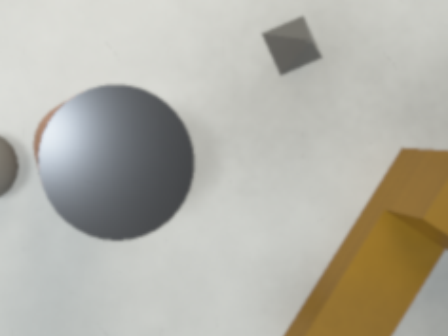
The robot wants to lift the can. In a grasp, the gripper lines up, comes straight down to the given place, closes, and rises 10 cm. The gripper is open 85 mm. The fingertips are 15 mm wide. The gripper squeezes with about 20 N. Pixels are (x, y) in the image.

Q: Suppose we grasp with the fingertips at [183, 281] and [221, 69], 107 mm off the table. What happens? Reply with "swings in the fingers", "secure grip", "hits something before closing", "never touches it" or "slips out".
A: never touches it
